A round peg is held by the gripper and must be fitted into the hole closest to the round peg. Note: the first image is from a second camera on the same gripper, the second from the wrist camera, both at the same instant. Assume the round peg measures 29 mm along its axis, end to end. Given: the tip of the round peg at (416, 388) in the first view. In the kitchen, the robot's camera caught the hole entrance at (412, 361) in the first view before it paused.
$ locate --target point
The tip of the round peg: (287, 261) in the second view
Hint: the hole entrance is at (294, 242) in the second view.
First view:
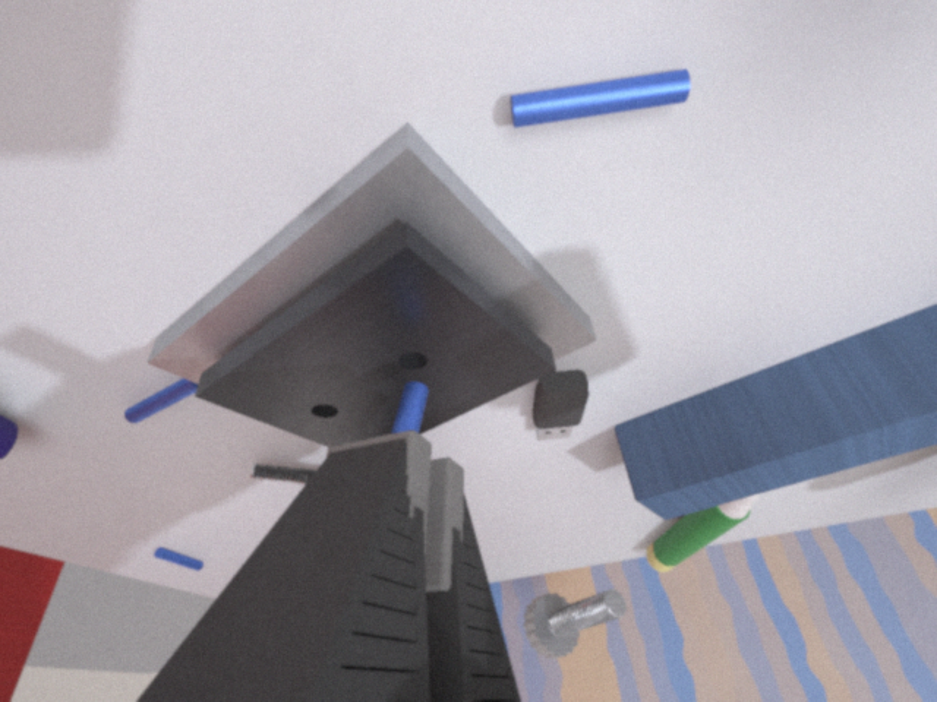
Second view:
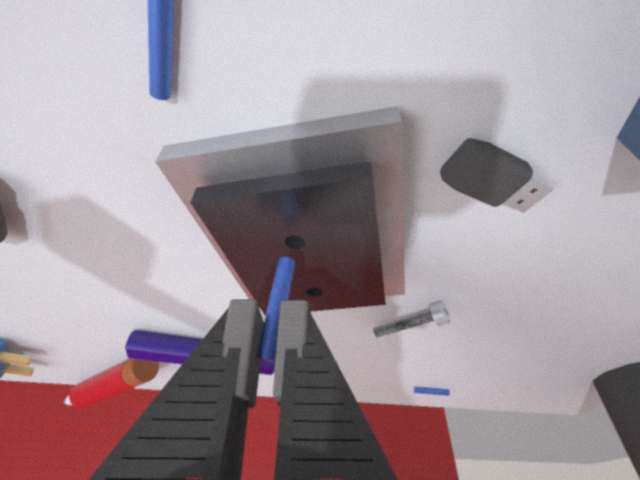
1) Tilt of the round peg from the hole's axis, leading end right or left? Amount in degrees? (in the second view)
right, 6°
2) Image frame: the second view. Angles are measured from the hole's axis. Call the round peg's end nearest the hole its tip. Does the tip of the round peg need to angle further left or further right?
Further left
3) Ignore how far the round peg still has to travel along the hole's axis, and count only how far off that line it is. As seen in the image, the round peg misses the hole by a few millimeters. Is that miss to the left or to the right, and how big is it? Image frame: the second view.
To the left, 1.9 mm
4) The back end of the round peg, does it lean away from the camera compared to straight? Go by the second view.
Yes
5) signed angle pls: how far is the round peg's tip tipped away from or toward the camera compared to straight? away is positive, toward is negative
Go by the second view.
-12°
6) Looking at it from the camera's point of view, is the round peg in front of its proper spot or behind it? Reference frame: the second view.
front
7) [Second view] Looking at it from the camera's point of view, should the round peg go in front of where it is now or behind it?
behind
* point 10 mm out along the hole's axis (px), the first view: (413, 398)
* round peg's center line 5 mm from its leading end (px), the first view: (411, 408)
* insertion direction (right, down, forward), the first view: [-0.10, -0.79, 0.60]
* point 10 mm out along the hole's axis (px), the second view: (292, 266)
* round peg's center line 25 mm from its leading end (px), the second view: (269, 343)
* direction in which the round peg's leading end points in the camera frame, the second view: [0.14, -0.86, 0.50]
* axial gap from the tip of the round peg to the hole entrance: 9.1 mm
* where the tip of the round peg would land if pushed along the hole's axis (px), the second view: (289, 238)
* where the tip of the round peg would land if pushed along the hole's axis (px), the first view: (415, 355)
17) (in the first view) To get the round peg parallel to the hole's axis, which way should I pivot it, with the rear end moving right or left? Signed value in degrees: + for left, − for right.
-13
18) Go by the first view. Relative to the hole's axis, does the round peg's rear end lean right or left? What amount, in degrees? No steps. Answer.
left, 13°
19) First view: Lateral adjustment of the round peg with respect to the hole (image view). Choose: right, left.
Left
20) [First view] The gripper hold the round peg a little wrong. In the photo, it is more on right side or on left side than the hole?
Right side
